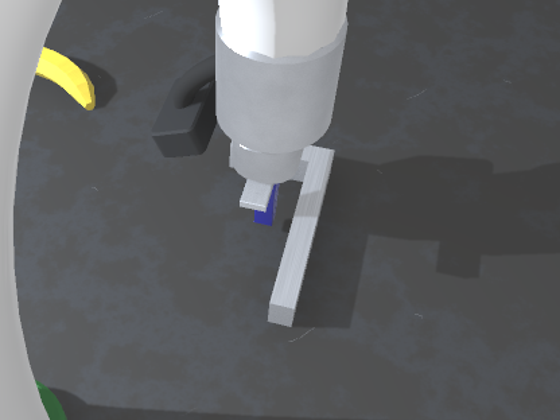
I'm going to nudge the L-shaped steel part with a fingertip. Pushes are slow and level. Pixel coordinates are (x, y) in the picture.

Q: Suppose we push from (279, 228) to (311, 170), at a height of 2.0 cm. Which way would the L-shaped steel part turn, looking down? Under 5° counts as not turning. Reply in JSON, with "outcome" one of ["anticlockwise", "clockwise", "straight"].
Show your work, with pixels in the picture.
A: In the picture, it goes mostly up.
The center of mass is at (292, 207). Projected to the push's height, it's at (293, 201).
The push's line passes through the center of mass.
Pushing up, through the center of mass, slides it with almost no turn.
Answer: {"outcome": "straight"}
